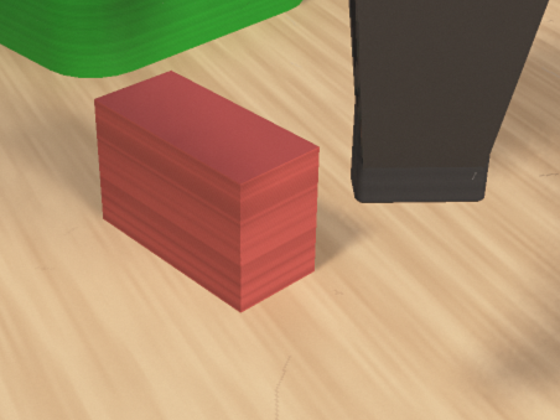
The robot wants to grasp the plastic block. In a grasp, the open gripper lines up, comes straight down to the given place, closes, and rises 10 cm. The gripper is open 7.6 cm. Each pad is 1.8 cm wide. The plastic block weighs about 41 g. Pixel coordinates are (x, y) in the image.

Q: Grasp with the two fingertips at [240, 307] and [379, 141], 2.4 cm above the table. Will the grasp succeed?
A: No.
